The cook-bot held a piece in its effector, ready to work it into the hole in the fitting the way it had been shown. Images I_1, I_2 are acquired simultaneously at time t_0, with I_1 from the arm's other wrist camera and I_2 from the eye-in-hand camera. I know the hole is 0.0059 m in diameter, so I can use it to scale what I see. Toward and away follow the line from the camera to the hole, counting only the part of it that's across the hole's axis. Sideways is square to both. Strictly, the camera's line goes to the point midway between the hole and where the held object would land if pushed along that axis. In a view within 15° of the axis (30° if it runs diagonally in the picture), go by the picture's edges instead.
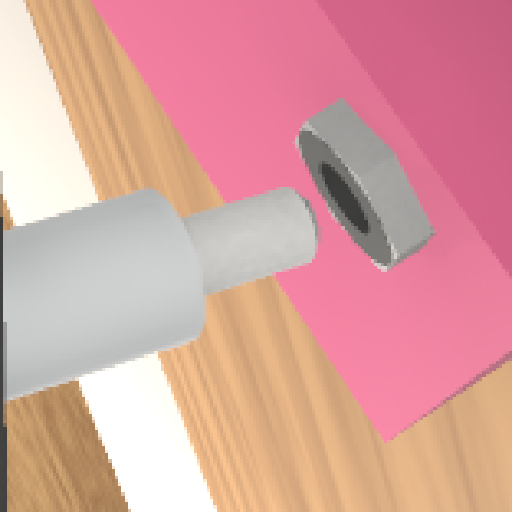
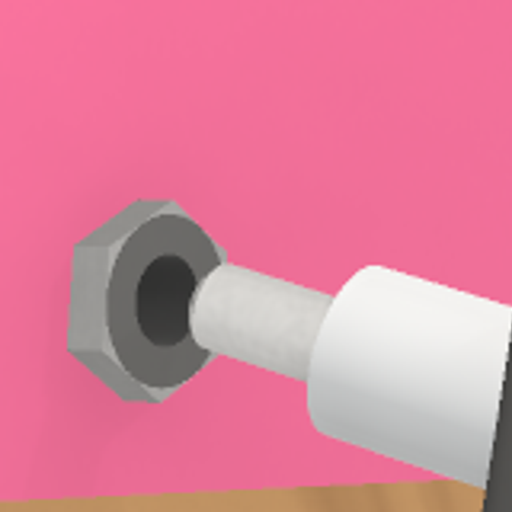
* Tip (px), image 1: (306, 221)
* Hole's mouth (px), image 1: (344, 197)
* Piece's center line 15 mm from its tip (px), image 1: (116, 280)
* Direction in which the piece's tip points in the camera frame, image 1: [0.92, -0.20, 0.34]
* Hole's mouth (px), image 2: (166, 300)
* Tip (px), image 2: (205, 301)
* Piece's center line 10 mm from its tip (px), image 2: (339, 345)
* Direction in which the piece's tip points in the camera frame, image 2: [-0.89, -0.19, 0.41]
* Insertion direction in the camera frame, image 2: [-0.82, 0.09, 0.56]
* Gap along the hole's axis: 3.3 mm
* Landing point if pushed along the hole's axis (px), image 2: (167, 300)
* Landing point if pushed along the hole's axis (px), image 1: (344, 197)

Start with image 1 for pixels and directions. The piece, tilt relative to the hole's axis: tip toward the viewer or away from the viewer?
Away

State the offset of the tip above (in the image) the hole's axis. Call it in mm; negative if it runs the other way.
0.0
